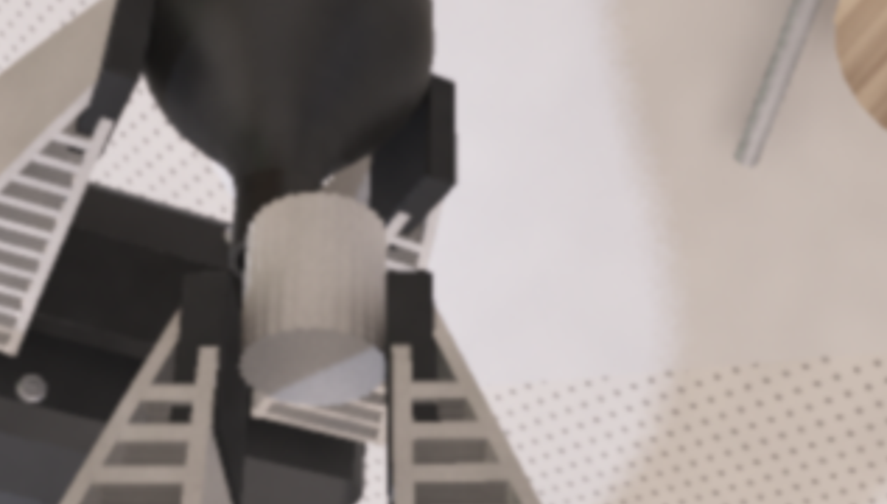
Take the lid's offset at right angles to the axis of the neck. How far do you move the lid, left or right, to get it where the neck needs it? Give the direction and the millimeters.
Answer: 5.3 mm left

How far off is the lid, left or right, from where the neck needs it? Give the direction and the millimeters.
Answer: 5.3 mm right

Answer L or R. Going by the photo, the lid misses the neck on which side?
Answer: R

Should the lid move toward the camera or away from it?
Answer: away

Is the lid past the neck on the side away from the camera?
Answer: No

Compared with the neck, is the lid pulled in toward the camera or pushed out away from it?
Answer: Pulled in
